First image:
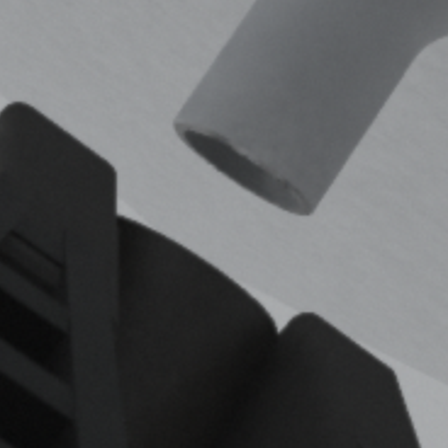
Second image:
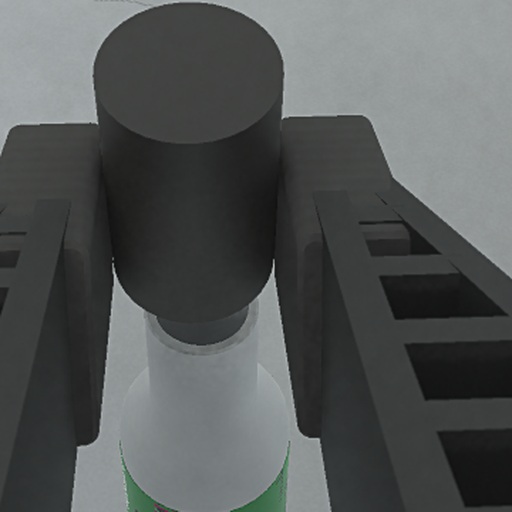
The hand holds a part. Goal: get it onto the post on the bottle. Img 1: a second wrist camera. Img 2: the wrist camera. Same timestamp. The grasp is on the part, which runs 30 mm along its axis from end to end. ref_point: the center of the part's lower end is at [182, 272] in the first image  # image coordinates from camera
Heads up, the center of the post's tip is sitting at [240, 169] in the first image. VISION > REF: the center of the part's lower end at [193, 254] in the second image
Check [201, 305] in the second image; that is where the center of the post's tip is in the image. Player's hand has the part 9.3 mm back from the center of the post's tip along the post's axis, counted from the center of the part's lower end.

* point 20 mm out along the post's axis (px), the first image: [97, 382]
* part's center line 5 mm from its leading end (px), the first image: [148, 326]
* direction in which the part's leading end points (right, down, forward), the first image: [0.53, -0.81, 0.26]
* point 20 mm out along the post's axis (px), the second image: [198, 188]
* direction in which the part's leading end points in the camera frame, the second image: [0.00, 0.68, 0.73]
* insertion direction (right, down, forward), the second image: [0.01, 0.74, 0.67]
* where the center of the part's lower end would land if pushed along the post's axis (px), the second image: [195, 305]
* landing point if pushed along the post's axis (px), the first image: [248, 175]
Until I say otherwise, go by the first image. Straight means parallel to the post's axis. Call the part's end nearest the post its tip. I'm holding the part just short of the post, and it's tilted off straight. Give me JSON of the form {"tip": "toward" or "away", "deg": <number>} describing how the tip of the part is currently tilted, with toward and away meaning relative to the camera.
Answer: {"tip": "away", "deg": 5}
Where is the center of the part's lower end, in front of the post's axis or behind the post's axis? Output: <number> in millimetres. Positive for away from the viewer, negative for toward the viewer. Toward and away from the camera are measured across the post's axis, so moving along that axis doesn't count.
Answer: 0.2
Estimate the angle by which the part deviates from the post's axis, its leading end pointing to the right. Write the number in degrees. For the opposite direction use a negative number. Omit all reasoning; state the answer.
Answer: -1
